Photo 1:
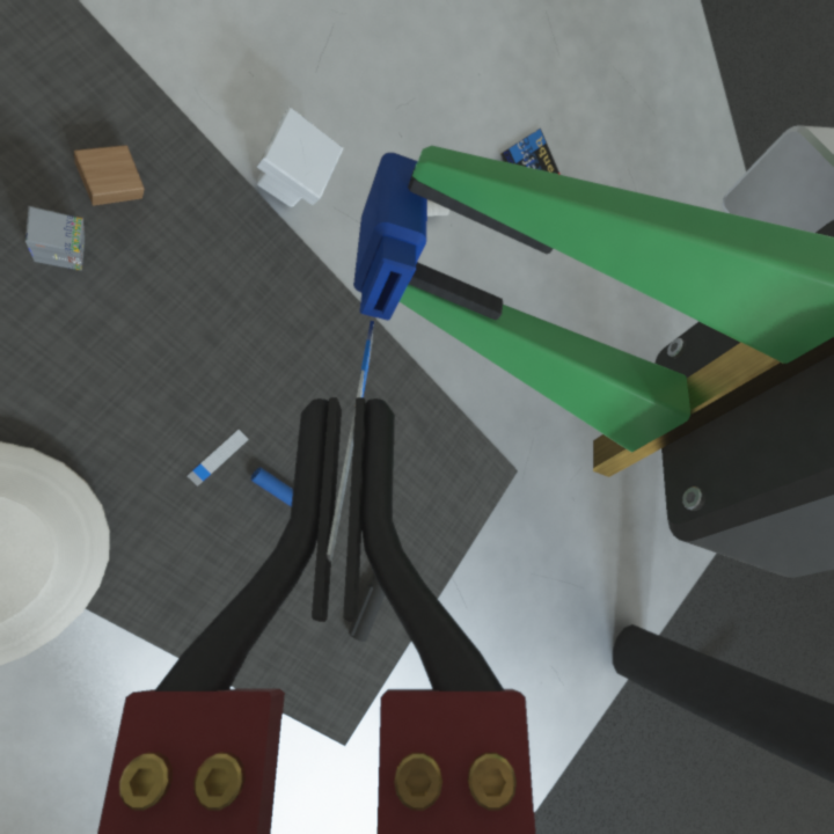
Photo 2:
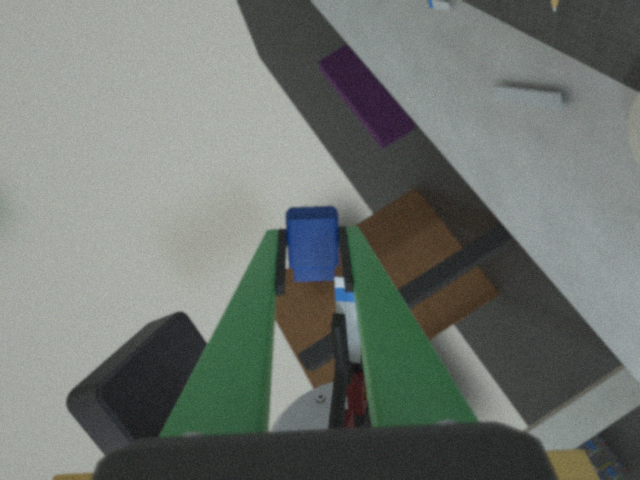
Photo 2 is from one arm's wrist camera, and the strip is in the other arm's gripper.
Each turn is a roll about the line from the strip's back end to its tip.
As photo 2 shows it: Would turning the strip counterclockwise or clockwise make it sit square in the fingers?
clockwise
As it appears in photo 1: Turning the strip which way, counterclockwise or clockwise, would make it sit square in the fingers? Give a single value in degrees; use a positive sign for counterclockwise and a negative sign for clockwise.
8
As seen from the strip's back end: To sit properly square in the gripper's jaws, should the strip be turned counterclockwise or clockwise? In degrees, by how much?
counterclockwise, 8 degrees
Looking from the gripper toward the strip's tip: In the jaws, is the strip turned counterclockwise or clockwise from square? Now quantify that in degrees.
clockwise, 8 degrees
